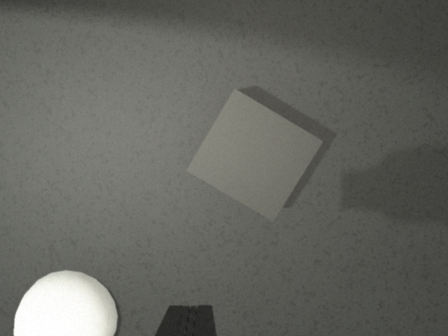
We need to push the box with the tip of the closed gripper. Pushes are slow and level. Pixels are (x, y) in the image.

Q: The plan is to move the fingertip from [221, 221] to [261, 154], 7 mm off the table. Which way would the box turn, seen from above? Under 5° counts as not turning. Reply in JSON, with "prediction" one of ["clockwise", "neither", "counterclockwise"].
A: {"prediction": "counterclockwise"}
